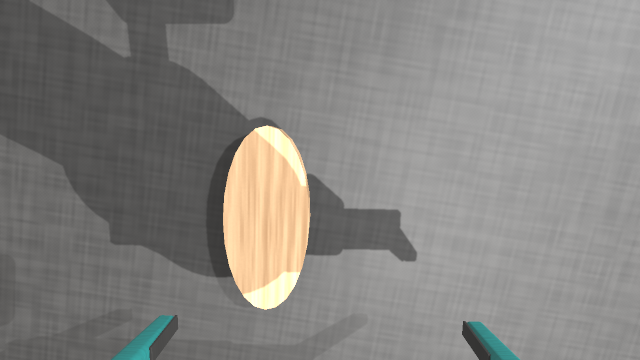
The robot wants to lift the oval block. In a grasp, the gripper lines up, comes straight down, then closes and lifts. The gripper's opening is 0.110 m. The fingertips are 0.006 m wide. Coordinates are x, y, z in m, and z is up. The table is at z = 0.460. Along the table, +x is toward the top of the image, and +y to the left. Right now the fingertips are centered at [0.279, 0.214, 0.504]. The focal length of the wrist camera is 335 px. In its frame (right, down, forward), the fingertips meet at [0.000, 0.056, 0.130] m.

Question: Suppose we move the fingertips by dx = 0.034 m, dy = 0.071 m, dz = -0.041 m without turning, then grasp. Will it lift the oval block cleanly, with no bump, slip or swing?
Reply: No

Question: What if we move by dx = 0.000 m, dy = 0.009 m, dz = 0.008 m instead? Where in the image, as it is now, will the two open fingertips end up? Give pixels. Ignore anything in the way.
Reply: [144, 334] and [448, 341]

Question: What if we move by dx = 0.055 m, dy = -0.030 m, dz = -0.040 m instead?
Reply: [268, 169] and [496, 173]

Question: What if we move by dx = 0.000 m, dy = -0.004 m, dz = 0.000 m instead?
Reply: [189, 321] and [473, 327]

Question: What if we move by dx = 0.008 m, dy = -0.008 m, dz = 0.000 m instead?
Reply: [198, 302] and [485, 308]

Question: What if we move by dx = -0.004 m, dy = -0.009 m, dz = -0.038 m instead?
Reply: [229, 286] and [449, 290]

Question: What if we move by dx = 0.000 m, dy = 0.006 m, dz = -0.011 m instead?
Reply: [174, 306] and [436, 311]

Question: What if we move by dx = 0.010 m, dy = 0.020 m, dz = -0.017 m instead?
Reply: [147, 279] and [401, 284]
